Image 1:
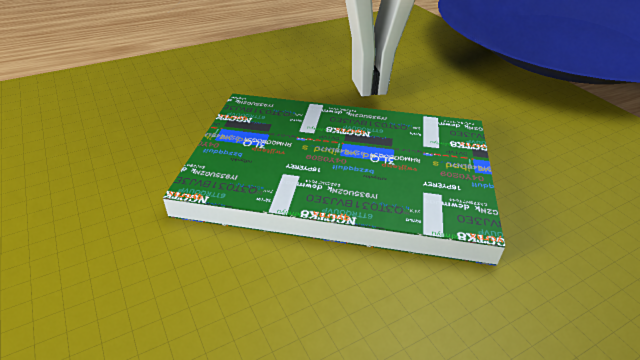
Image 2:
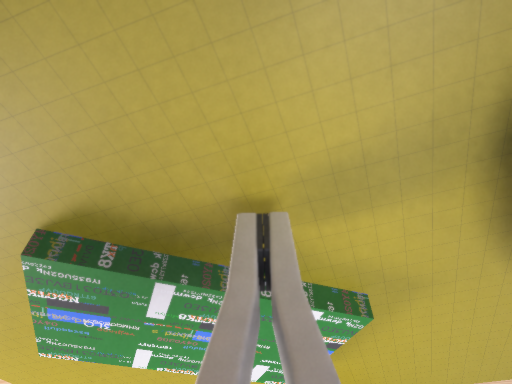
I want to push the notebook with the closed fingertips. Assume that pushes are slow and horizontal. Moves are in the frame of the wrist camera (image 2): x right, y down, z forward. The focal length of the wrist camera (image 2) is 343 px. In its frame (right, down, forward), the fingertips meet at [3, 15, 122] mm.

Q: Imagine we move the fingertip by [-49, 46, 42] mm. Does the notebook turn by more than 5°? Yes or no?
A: Yes
